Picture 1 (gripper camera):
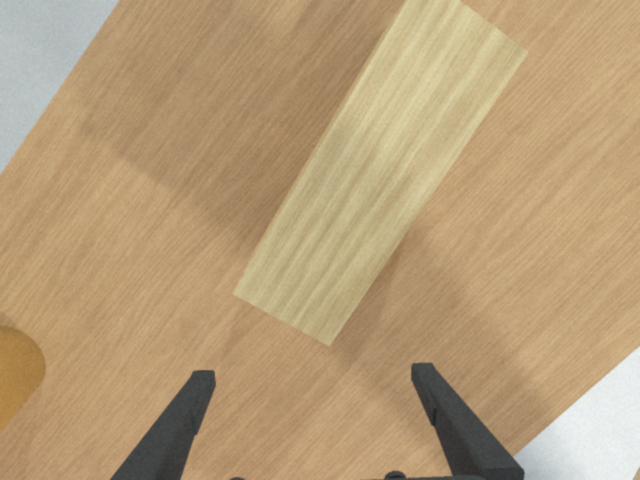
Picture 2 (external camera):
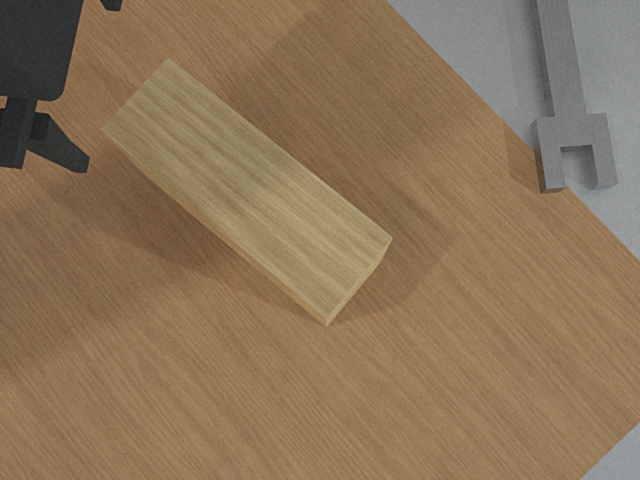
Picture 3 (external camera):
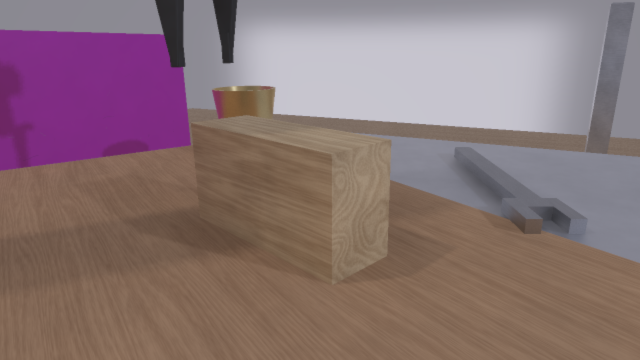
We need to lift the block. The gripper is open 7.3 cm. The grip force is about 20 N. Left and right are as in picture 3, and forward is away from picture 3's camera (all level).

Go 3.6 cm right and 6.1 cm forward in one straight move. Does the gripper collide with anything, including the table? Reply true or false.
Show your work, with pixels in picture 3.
Path of the gripper's tip: (206, 64) to (262, 61)
Height above the table: 12.6 cm to 12.6 cm
Nothing is in the way.
Answer: false
